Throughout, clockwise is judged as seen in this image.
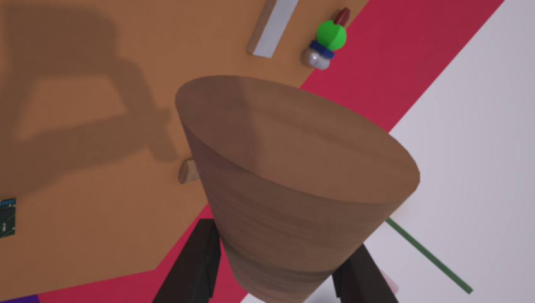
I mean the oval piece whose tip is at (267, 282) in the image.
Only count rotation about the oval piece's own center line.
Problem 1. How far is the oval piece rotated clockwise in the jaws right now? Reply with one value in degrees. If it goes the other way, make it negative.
25
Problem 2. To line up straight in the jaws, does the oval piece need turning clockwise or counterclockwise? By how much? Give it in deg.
25 degrees counterclockwise
